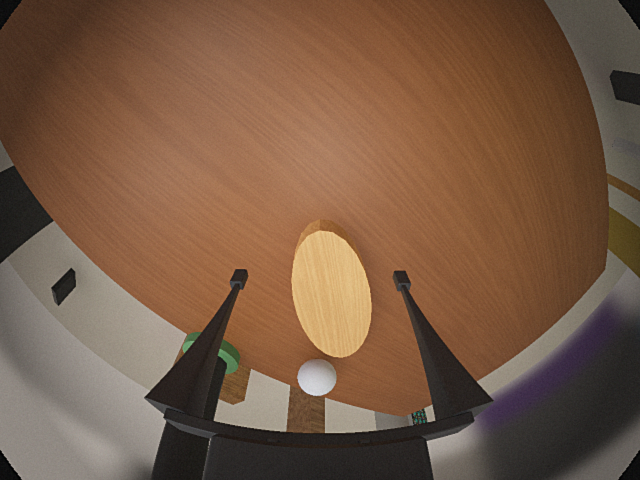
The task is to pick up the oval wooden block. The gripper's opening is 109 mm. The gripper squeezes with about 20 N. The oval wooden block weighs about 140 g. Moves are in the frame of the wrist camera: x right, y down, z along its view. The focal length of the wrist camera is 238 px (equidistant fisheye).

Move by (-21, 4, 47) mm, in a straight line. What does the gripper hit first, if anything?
The oval wooden block
